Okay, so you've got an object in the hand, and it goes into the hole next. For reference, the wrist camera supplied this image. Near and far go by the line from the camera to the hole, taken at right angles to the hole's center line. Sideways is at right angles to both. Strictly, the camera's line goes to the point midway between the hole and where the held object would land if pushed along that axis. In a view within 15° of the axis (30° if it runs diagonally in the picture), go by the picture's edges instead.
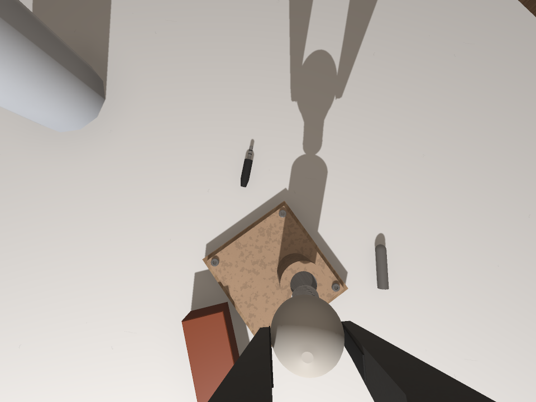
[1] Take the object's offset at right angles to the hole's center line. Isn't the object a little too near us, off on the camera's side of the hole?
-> No
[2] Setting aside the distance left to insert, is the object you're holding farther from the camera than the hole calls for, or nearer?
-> Farther
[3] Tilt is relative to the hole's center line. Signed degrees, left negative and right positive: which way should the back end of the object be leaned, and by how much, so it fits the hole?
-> +11°
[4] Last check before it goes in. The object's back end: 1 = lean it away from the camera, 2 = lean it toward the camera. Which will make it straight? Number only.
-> 2
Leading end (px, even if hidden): (305, 297)
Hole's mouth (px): (303, 284)
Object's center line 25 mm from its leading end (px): (306, 319)
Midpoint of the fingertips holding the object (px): (305, 332)
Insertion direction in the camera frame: [0.00, 0.11, 0.99]
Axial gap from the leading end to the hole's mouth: 17.8 mm
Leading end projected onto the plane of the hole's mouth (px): (301, 290)
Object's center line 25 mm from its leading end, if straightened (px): (313, 311)
